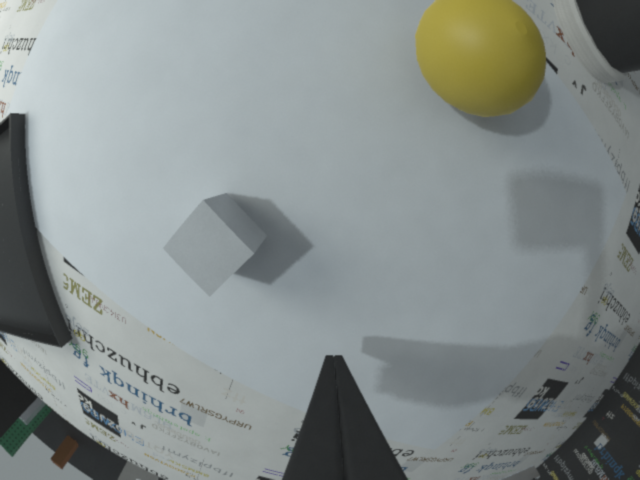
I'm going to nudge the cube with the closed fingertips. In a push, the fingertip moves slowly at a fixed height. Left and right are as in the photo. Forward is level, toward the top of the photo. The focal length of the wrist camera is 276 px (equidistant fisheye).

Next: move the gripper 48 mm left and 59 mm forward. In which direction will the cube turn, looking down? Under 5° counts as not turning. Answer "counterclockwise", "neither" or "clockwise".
counterclockwise
